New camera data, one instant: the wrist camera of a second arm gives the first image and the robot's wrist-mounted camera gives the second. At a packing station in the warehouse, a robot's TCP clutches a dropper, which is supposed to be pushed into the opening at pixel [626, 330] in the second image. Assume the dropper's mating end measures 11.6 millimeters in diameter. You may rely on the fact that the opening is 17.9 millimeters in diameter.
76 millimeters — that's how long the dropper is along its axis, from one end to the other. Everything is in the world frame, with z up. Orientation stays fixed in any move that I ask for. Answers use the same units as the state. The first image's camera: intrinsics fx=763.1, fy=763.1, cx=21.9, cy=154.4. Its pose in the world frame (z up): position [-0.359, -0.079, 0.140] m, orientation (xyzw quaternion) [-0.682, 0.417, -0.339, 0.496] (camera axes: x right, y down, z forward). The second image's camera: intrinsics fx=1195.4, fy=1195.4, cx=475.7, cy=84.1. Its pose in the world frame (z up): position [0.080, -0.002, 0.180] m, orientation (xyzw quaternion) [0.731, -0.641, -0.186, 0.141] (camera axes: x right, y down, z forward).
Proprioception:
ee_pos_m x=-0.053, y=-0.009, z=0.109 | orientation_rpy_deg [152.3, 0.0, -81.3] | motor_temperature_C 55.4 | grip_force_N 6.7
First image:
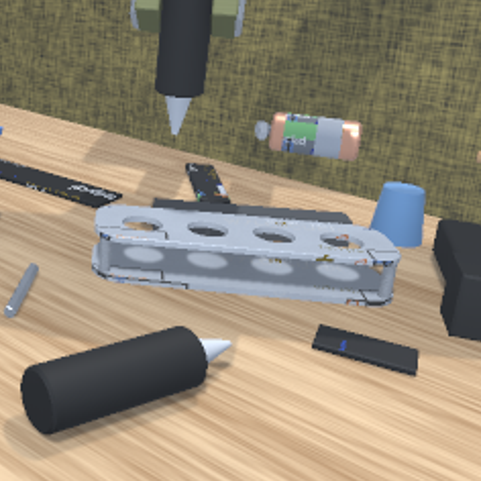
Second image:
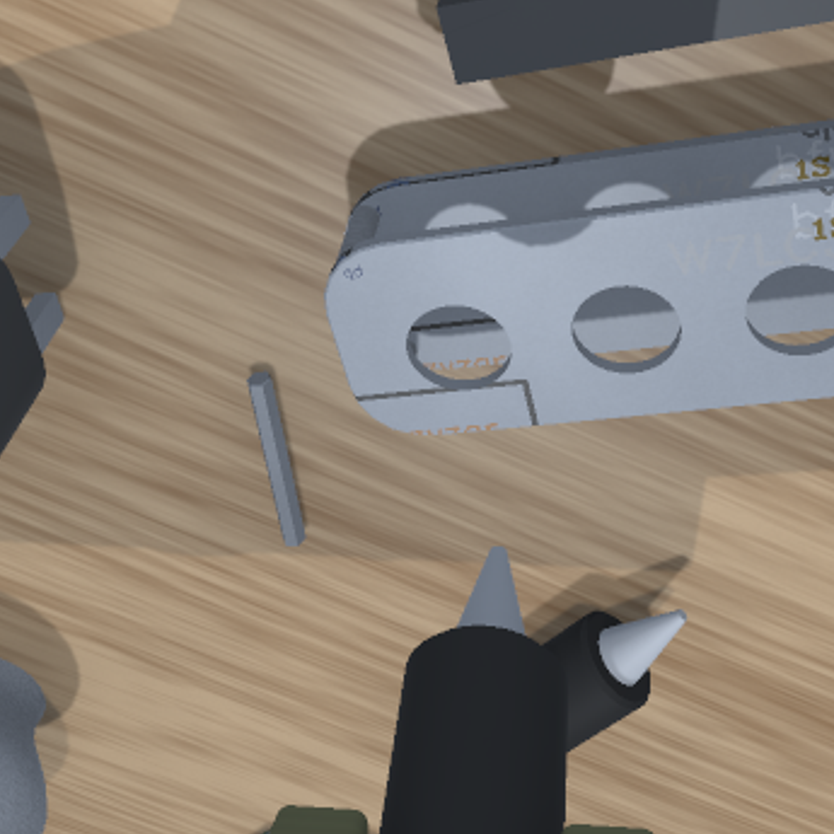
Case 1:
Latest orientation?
[152.3, 0.0, -81.3]
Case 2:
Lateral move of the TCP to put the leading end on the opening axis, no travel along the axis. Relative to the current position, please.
x=0.008, y=-0.017, z=0.000
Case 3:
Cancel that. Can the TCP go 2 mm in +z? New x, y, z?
x=-0.053, y=-0.009, z=0.111
